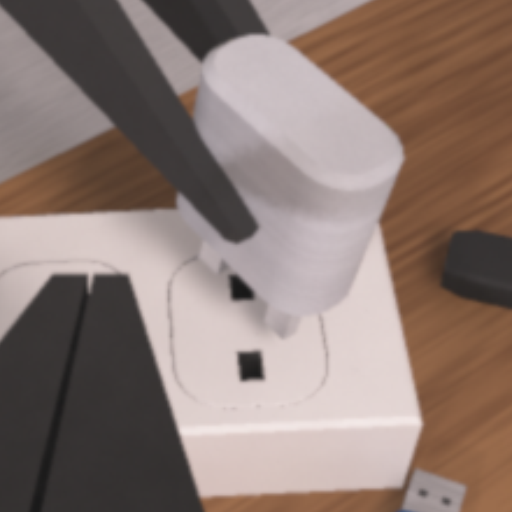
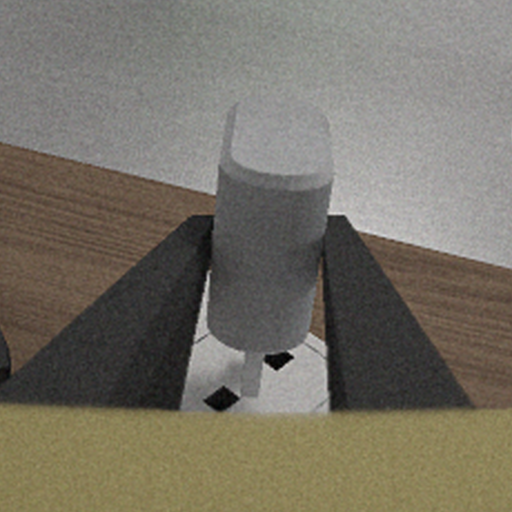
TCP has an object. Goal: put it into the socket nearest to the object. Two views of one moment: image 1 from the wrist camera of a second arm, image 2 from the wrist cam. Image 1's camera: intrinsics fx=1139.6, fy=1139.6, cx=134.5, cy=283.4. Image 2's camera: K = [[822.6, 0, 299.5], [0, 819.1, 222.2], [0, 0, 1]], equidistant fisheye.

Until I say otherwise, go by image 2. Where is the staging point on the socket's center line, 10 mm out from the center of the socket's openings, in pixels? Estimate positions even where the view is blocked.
(259, 349)
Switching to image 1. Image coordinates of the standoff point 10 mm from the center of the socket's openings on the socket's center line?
(248, 299)
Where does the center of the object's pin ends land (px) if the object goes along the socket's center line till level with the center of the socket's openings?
(245, 316)
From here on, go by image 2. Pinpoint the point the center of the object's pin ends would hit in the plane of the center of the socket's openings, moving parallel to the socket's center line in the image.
(244, 383)
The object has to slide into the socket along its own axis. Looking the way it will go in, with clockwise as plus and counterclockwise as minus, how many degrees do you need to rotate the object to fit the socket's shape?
+36°
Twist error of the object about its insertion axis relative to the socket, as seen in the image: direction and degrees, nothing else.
counterclockwise 36°
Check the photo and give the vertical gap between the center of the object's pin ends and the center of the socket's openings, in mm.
8.3
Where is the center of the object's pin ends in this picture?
(251, 359)
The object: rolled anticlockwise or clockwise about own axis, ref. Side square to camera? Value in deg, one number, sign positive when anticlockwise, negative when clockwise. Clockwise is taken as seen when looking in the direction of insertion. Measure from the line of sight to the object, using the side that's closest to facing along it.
2
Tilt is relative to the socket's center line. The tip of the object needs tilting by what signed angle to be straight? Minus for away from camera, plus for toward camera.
-3°
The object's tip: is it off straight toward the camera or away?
Toward, by 3°.
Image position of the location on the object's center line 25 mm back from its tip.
(261, 271)
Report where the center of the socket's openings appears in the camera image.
(250, 378)
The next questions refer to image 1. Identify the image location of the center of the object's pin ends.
(246, 295)
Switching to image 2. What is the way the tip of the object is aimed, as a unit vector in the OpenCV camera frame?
[-0.12, 0.86, 0.49]
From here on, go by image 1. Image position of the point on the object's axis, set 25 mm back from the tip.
(268, 221)
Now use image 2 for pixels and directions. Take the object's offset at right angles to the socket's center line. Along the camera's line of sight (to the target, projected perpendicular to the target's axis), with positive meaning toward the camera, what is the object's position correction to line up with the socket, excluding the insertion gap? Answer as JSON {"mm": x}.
{"mm": -2.1}
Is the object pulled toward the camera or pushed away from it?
pulled
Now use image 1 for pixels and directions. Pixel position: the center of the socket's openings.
(246, 325)
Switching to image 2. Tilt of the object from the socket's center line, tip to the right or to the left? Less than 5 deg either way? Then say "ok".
Right
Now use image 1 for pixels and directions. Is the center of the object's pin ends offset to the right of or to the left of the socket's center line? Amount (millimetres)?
0.4 mm left
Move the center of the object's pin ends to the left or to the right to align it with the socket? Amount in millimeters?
0.4 mm right
